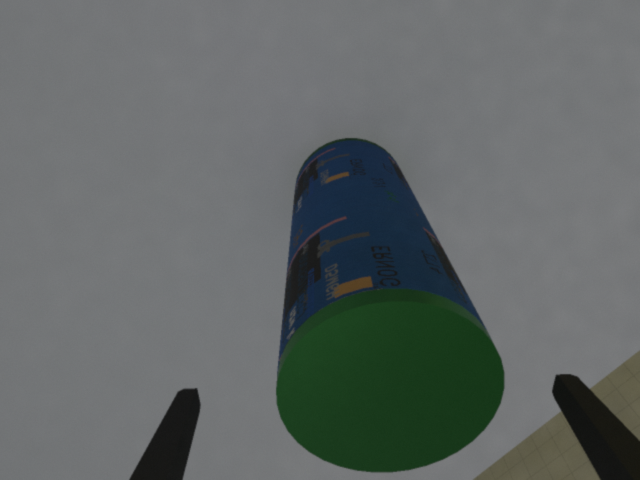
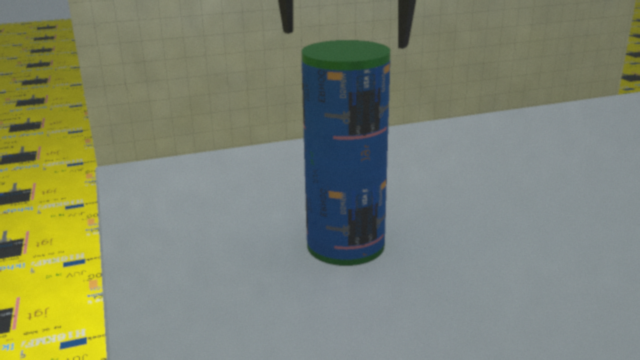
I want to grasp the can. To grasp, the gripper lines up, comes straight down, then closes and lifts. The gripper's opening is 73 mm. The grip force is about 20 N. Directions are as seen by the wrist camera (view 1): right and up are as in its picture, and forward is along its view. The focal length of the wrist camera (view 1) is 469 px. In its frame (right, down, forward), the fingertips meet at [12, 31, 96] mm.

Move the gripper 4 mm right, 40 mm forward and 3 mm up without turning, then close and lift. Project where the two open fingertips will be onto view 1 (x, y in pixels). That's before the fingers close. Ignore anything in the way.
[248, 341] and [499, 331]

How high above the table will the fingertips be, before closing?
106 mm

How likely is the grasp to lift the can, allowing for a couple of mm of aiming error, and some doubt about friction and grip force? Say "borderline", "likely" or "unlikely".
likely

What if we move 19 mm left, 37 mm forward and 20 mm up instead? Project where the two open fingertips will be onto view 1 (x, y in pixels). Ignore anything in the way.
[166, 284] and [422, 274]
